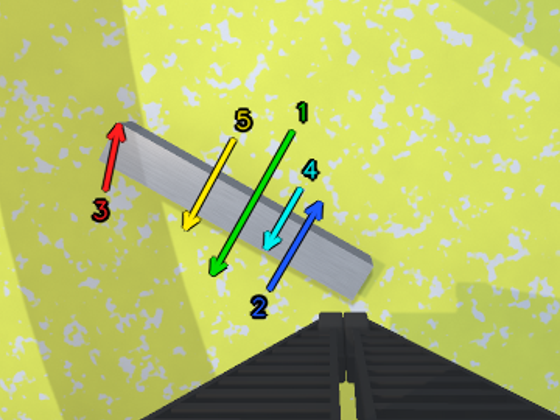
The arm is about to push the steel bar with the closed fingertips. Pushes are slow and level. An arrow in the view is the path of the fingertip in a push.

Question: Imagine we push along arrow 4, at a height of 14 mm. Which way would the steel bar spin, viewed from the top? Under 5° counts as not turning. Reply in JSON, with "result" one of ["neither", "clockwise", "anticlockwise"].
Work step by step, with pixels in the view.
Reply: The push goes from (299, 189) to (266, 247).
In the view, it goes mostly down.
The center of mass is at (241, 210).
The push's line passes right of the center of mass.
Pushing down, right of the center of mass, turns it clockwise.
Answer: {"result": "clockwise"}
